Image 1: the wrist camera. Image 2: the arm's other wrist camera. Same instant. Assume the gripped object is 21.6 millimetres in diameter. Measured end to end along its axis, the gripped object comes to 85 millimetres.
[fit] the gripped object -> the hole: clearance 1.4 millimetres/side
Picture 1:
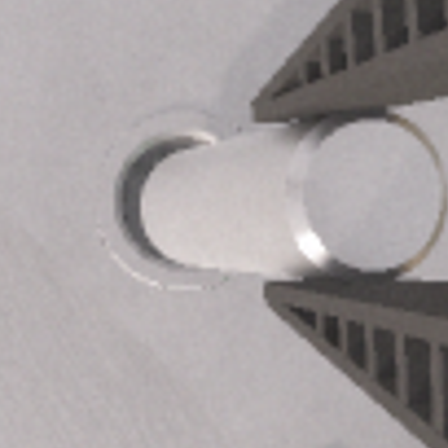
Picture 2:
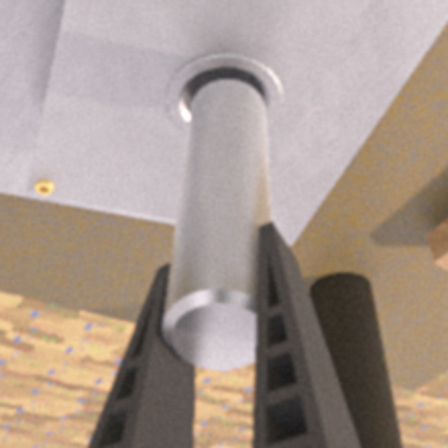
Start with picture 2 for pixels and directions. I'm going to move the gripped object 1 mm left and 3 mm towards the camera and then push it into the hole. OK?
Not yet. That move goes the wrong way. Swing the gripped object's tail end 3° right and 14° away from the camera, pivoting on its tip. Shift the gripped object 1 mm left and 3 mm away from the camera. Then push it straight in.

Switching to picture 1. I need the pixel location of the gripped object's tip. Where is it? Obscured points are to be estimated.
[195, 207]

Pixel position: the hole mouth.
[184, 199]

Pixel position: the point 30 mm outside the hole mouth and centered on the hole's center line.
[185, 186]

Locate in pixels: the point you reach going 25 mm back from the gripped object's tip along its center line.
[233, 204]

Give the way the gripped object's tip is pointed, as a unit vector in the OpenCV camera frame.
[-0.24, 0.01, 0.97]

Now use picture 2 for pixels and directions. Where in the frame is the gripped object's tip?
[228, 110]

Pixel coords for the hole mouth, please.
[224, 101]

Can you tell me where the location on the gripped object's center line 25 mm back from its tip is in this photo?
[226, 159]

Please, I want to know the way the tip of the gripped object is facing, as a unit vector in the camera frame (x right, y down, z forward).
[0.01, -0.58, 0.82]

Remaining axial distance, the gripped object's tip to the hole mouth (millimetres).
7 mm

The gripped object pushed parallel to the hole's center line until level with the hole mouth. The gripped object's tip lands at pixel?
[227, 94]

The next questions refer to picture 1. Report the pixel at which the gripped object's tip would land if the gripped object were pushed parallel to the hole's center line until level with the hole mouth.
[195, 209]
